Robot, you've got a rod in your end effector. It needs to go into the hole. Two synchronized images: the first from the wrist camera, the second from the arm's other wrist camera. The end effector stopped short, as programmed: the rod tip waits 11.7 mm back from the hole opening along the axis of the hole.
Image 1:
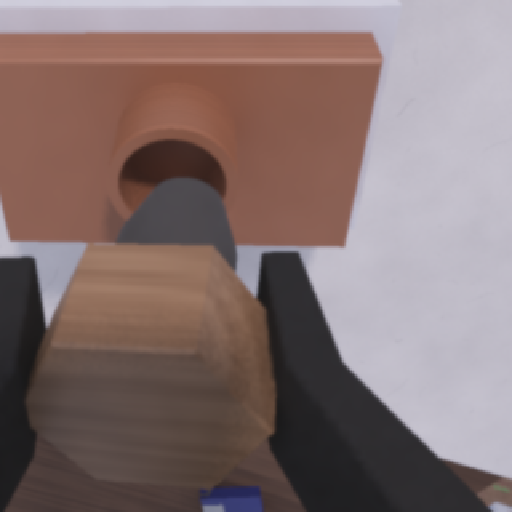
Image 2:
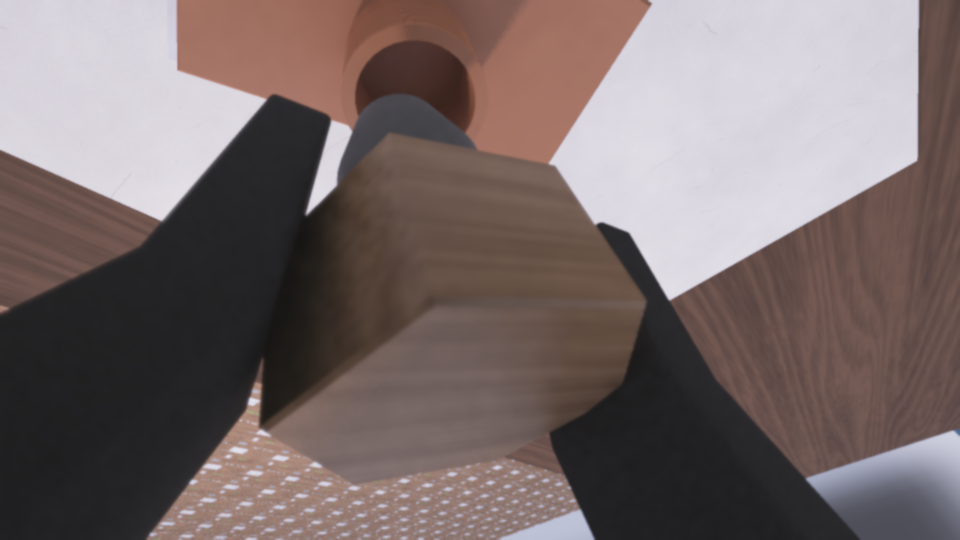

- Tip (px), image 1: (186, 209)
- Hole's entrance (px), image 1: (172, 186)
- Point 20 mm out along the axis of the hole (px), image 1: (167, 242)
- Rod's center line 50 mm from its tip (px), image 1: (143, 401)
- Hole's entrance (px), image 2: (417, 104)
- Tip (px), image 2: (399, 137)
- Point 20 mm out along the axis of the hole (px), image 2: (425, 157)
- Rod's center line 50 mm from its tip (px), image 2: (466, 373)
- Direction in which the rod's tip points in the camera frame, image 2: [-0.27, -0.73, 0.63]
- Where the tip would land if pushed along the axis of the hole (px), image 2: (397, 108)
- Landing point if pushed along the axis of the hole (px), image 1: (187, 178)
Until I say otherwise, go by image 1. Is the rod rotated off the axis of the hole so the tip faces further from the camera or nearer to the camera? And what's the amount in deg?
Nearer, 1°
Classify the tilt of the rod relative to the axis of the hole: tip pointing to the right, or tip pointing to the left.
Right
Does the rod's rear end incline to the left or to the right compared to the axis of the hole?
Left
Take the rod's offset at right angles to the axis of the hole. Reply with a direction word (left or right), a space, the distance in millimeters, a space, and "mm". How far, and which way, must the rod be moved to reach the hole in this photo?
left 3.4 mm
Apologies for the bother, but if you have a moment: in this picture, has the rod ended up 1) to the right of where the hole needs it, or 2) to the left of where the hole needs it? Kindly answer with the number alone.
1
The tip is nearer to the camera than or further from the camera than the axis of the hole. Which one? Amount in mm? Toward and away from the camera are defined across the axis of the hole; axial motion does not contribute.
Nearer, 2.4 mm
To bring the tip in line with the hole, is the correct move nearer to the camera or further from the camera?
Further
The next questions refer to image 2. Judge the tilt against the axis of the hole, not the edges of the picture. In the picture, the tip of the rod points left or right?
left
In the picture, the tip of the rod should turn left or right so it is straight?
right
